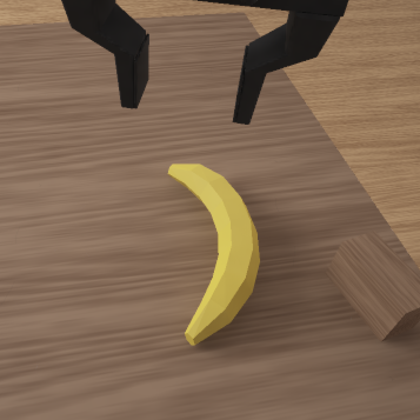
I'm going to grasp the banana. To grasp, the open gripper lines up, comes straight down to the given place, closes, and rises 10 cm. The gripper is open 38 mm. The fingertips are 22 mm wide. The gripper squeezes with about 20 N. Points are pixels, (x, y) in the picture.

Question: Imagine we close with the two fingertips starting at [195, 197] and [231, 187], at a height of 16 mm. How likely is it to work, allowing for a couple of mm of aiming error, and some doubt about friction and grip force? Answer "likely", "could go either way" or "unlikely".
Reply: could go either way
